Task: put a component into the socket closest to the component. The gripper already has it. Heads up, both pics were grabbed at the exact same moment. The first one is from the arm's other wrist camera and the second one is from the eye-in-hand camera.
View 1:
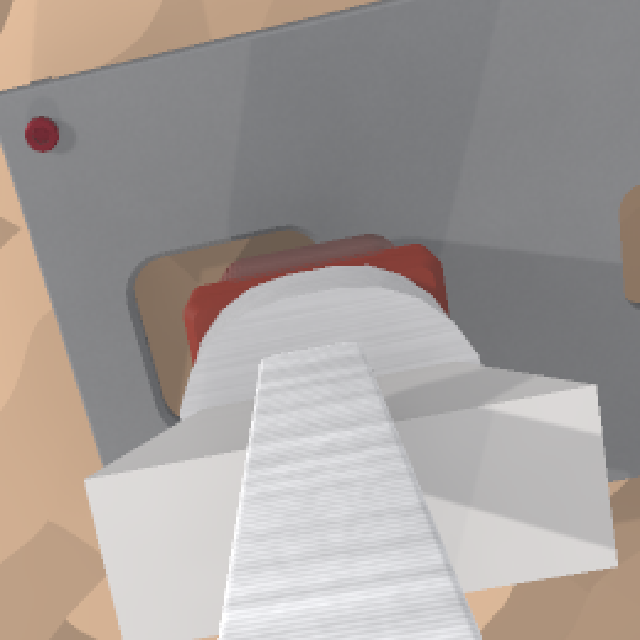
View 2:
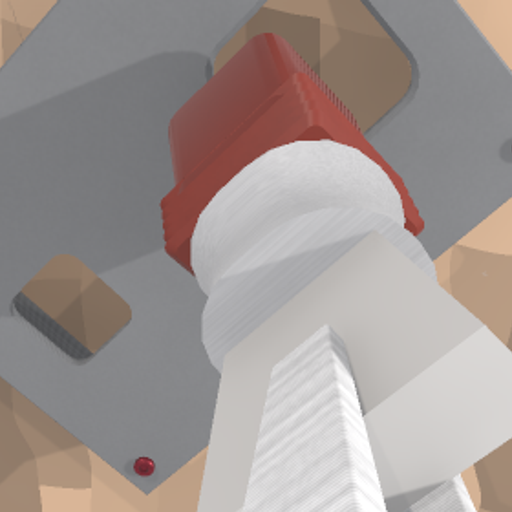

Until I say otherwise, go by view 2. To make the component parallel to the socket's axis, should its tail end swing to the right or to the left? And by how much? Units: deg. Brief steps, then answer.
Tip at x=262, y=127
50 mm back along its center line: x=317, y=303
If it were straight, that would be at x=242, y=239
The difference has a component of 74.3 px to the right
At about 8.49 px/mm, that's 74.3 / 8.49 = 8.8 mm
Its tail end leans asin(8.8 / 50) = 10° that way, so its tip points to the left
So: 10° left
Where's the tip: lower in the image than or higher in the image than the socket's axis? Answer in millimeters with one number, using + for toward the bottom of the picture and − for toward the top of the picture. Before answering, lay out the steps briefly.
Tip at x=262, y=127, socket at x=312, y=76
Gap along the axis ≈ 4.5 mm
Pushed straight in, it lands at x=264, y=120
Its miss has a component of 43.9 px toward the bottom of the picture
Scale that way ≈ 6.43 px/mm
Offset = 43.9 / 6.43 = 6.8 mm
So: 6.8
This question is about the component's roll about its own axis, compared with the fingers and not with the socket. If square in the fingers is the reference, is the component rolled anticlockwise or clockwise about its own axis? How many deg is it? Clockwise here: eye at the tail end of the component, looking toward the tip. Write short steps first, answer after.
Across its tip, its midline runs from x=212, y=174 to x=315, y=77
Square in the fingers, that would run from x=212, y=174 to x=316, y=77
So it's rolled about 0°
So: 0°
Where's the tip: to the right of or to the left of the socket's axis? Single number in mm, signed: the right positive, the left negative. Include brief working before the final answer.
Tip at x=262, y=127, socket at x=312, y=76
Gap along the axis ≈ 4.5 mm
Pushed straight in, it lands at x=264, y=120
Its miss has a component of 48.4 px to the left
Scale that way ≈ 6.2 px/mm
Offset = 48.4 / 6.2 = 7.8 mm
So: -7.8
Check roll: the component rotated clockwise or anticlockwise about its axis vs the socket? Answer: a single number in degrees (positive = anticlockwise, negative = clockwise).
-1
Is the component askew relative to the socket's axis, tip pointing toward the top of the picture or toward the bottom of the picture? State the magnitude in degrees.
10° up
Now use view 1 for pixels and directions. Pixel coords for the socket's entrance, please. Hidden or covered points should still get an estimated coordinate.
x=241, y=335
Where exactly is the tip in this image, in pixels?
x=320, y=335
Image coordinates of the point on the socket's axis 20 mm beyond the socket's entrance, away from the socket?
x=246, y=401
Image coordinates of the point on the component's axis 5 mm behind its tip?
x=321, y=342
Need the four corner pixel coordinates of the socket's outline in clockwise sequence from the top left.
x=124, y=268, x=316, y=225, x=350, y=399, x=171, y=436
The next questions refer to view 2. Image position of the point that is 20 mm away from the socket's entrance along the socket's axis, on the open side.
x=312, y=106
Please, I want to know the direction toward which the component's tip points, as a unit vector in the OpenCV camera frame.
[-0.15, -0.67, 0.73]
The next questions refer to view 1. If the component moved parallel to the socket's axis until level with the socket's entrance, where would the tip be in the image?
x=317, y=322
